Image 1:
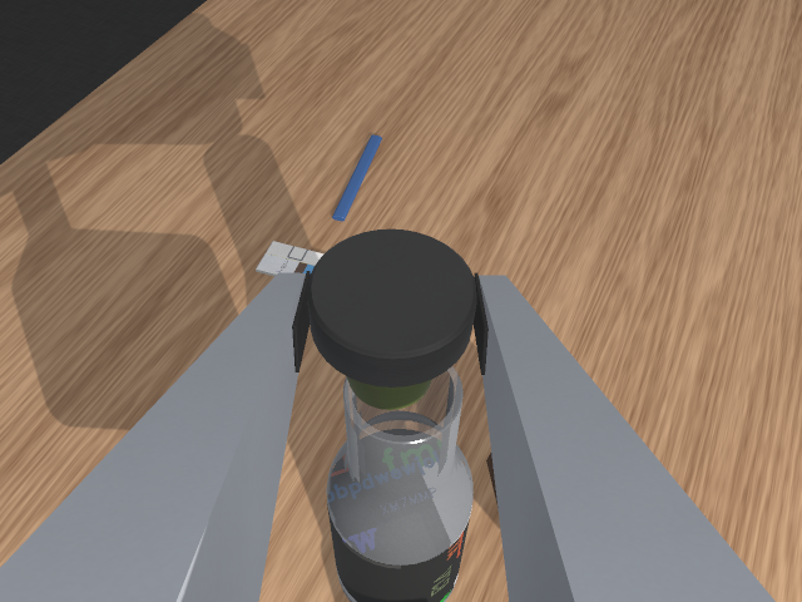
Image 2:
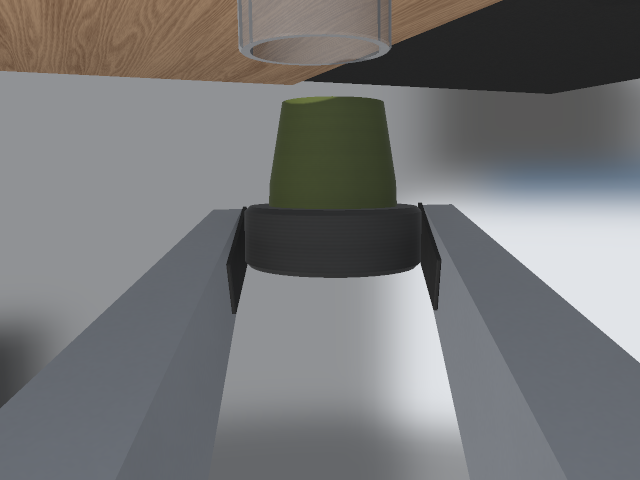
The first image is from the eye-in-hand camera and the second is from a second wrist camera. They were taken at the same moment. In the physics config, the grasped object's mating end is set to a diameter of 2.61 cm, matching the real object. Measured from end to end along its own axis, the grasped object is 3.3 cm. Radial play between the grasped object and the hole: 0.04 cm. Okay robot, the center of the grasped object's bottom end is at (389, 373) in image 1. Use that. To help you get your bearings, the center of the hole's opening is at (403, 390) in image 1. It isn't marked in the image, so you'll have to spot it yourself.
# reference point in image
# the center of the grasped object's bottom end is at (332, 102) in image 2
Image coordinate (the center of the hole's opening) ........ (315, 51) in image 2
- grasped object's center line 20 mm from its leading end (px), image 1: (391, 324)
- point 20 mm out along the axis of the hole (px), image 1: (404, 344)
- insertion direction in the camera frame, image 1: [-0.01, 0.64, 0.77]
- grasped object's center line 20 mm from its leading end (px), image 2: (332, 200)
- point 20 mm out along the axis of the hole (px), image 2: (316, 149)
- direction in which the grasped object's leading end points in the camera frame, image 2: [0.00, -0.99, -0.11]
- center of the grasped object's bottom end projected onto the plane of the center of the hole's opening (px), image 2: (332, 49)
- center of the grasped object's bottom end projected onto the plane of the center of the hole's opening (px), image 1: (389, 397)

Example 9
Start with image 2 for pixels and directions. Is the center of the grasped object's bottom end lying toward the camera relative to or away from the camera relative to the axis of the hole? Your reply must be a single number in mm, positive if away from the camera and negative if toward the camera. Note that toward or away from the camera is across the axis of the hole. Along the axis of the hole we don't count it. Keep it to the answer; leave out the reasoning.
-2.3

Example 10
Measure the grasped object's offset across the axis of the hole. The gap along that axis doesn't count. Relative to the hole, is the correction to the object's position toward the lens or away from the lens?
Away from the lens

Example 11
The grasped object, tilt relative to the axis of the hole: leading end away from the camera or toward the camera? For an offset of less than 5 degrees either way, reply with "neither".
neither
